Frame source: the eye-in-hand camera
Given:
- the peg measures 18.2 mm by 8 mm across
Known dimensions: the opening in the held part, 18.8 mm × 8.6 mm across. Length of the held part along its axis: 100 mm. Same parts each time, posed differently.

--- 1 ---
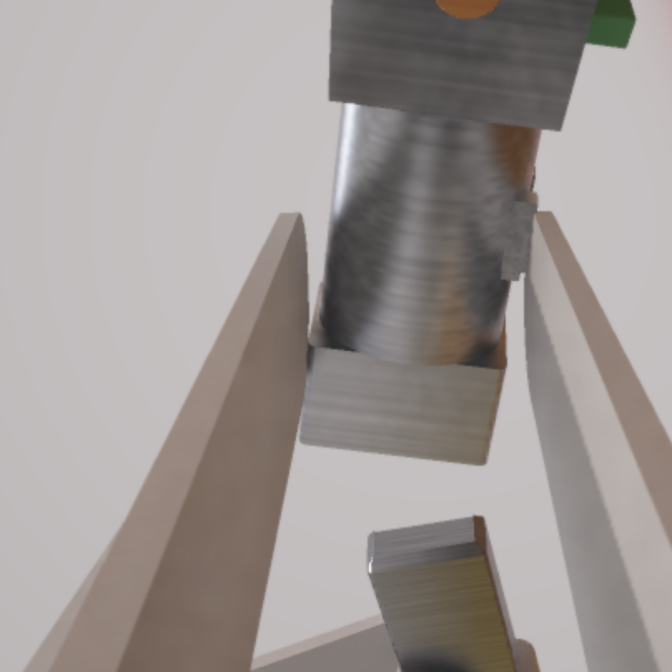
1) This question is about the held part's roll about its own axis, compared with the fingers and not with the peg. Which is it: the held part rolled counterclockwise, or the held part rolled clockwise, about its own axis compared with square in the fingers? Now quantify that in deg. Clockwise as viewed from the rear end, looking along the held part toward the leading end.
2.6 deg clockwise
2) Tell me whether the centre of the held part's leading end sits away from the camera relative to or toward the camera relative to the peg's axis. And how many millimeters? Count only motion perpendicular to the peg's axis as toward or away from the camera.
4.6 mm toward
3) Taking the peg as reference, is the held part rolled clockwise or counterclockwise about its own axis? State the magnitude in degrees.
2.5 deg clockwise
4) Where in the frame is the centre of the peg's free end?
(424, 536)
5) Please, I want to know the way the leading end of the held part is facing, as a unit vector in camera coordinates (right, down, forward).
[-0.13, 0.85, 0.51]

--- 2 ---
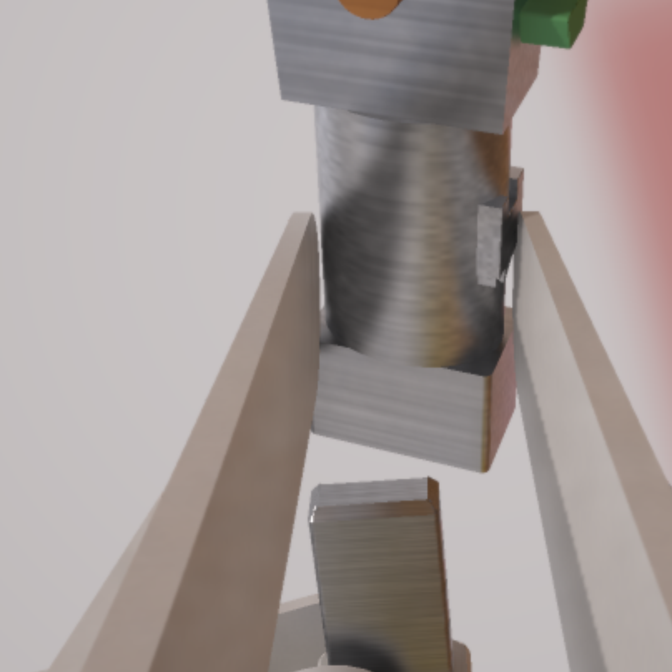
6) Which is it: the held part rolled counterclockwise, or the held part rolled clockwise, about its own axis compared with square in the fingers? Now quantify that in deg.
19.2 deg clockwise
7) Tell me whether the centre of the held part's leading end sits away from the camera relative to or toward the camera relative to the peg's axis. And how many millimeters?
0.8 mm toward
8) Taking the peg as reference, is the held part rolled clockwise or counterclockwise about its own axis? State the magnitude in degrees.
19.2 deg clockwise
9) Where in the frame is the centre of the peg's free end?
(373, 491)
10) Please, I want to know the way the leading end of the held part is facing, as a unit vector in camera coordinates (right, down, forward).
[0.00, 0.85, 0.53]

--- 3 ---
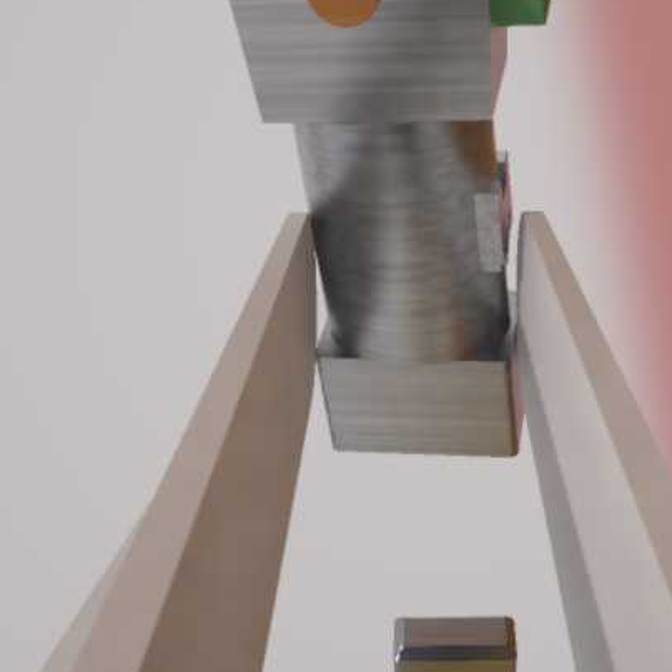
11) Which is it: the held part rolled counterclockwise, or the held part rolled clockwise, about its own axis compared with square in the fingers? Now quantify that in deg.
9.8 deg clockwise
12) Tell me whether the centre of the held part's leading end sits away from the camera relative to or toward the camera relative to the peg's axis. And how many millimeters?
4.3 mm away
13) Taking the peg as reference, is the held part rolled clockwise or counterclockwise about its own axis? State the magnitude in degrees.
9.9 deg clockwise
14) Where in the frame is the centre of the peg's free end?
(454, 631)
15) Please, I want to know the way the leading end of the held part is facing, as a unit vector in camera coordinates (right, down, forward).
[0.10, 0.84, 0.53]
